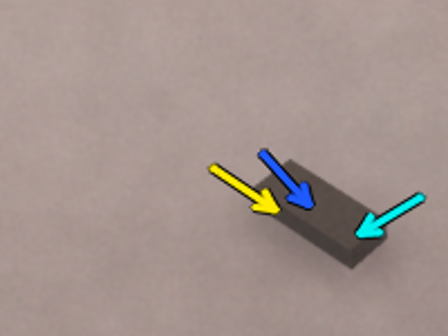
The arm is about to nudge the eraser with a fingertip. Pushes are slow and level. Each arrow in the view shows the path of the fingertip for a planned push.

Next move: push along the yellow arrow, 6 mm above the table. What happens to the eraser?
It slides, and turns counterclockwise by about 10° (seen from above).
